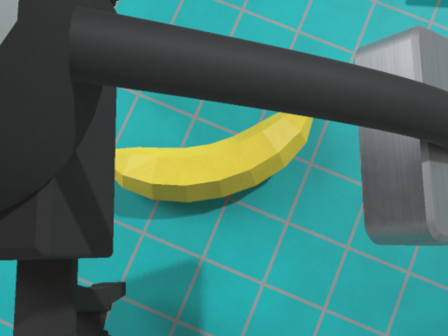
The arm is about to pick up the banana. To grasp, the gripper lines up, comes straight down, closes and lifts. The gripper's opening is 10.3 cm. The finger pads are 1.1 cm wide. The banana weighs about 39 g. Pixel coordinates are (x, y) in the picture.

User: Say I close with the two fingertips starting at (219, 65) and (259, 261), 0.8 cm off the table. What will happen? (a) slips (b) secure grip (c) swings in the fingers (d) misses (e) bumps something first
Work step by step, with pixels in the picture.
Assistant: Way in: clear.
The fingers overlap it by 1.6 cm from their tips.
Width at the pads: 2.9 cm
Once gripped, the pads press on it about 10° from head-on.
Weight: about 39 g
Center of mass: (214, 161), 1.4 cm horizontally from the middle of where it's gripped
The pads can hold that.
Answer: b
